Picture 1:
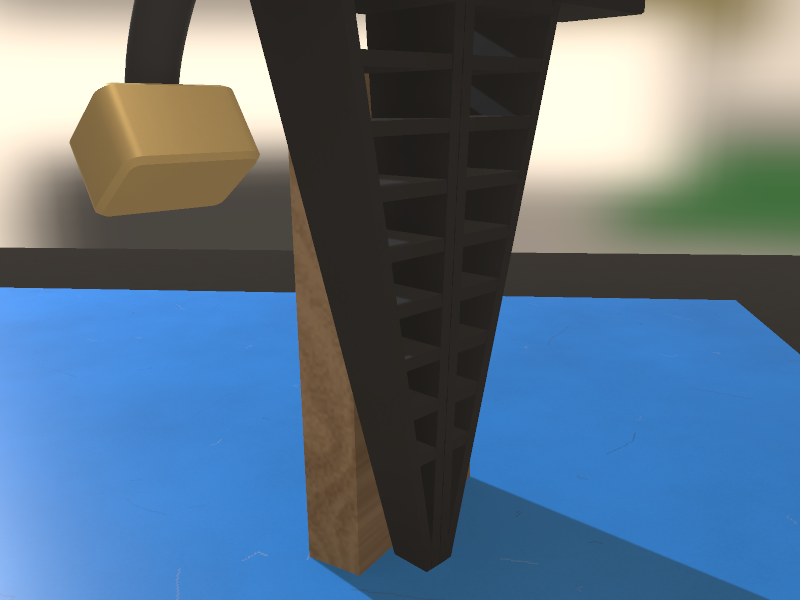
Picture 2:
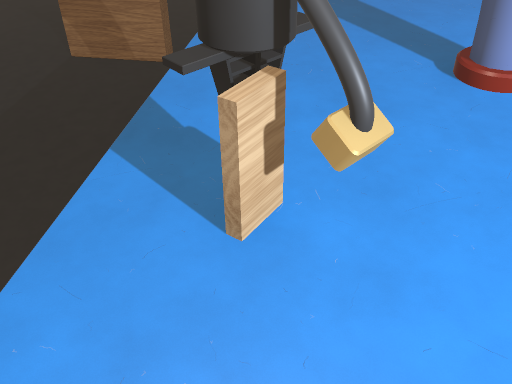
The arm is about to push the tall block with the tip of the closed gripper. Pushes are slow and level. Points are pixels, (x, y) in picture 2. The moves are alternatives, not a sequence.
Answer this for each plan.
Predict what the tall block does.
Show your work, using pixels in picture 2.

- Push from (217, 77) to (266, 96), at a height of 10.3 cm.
Center of mass: (254, 156)
The push is 10.3 cm up, and the edge of the base is 0.7 cm past the center of mass.
Tipping takes table friction over about 0.1, and most tables have more.
Answer: It starts to tip over.

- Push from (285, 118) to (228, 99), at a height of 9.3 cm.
Center of mass: (254, 156)
The push is 9.3 cm up, and the edge of the base is 0.7 cm past the center of mass.
Tipping takes table friction over about 0.1, and most tables have more.
Answer: It starts to tip over.
